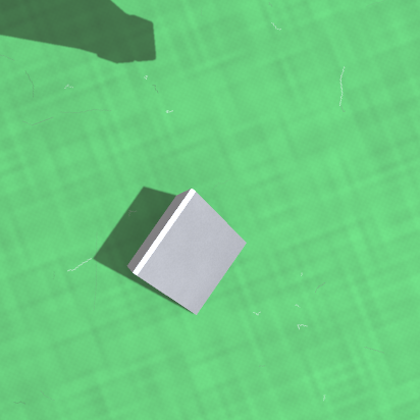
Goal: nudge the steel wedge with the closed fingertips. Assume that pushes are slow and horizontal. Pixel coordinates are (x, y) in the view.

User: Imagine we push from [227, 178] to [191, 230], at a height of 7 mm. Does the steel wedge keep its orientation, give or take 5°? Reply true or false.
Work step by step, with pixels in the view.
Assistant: In the view, it goes mostly down.
The center of mass is at [181, 248].
The push's line passes through the center of mass.
Pushing down, through the center of mass, slides it with almost no turn.
Answer: true
